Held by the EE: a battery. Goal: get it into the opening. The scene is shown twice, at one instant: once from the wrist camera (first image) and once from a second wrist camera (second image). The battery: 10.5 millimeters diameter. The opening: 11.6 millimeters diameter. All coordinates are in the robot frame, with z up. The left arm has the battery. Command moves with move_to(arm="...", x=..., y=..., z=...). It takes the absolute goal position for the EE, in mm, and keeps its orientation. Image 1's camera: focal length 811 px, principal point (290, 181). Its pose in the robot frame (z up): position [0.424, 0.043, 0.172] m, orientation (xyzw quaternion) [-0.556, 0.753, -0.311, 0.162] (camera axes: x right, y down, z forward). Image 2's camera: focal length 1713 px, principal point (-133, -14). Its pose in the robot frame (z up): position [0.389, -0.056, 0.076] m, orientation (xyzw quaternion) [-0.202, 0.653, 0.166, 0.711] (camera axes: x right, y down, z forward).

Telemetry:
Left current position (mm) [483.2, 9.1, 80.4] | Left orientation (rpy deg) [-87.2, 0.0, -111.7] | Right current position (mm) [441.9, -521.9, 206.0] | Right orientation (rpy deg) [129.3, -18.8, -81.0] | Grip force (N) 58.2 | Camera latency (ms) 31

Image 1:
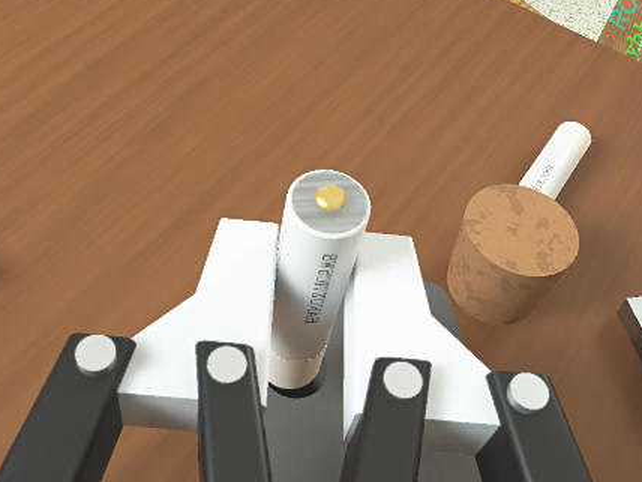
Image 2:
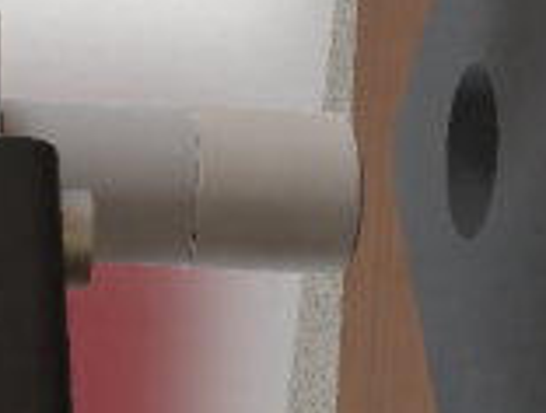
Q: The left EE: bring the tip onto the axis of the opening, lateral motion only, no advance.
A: move_to(arm="left", x=485.3, y=6.4, z=80.4)

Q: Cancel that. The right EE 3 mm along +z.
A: move_to(arm="right", x=441.9, y=-521.9, z=209.0)
